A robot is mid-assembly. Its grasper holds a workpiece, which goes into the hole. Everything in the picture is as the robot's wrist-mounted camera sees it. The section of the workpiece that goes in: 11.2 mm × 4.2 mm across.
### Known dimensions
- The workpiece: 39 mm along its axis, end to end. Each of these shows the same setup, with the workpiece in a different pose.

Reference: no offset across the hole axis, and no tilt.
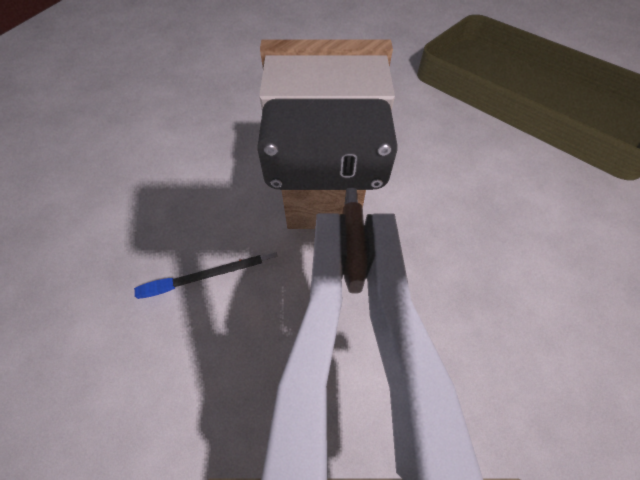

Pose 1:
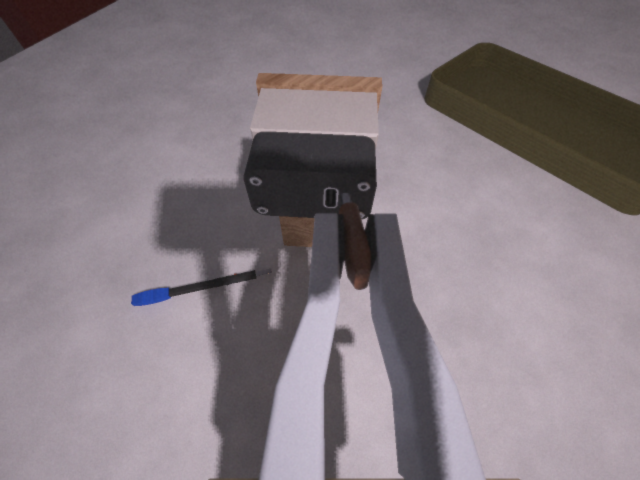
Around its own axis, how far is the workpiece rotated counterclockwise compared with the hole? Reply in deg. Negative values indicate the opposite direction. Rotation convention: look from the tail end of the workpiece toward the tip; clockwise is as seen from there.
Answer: 0

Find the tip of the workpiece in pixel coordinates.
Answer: [344, 204]

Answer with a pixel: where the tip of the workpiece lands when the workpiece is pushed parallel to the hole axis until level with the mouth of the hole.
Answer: [345, 187]

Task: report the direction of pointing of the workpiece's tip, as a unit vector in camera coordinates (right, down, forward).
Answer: [-0.09, -0.73, 0.68]

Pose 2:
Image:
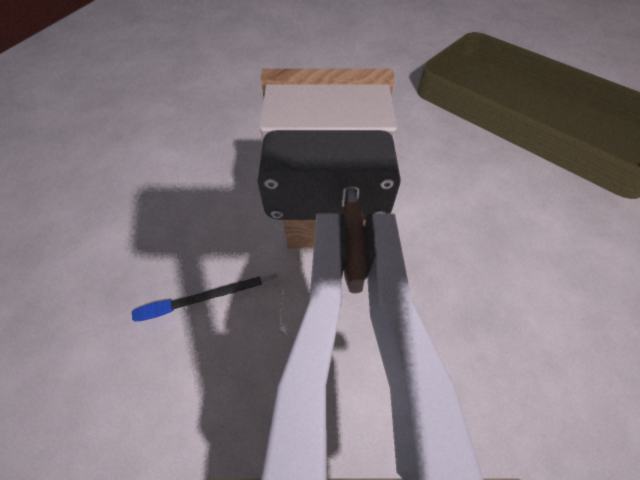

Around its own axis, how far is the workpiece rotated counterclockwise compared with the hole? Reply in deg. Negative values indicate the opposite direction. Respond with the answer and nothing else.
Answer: 2

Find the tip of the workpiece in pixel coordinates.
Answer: [350, 197]

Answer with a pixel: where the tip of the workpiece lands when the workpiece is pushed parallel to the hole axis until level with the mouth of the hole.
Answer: [350, 191]

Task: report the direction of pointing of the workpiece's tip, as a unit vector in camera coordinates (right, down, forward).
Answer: [0.00, -0.85, 0.53]
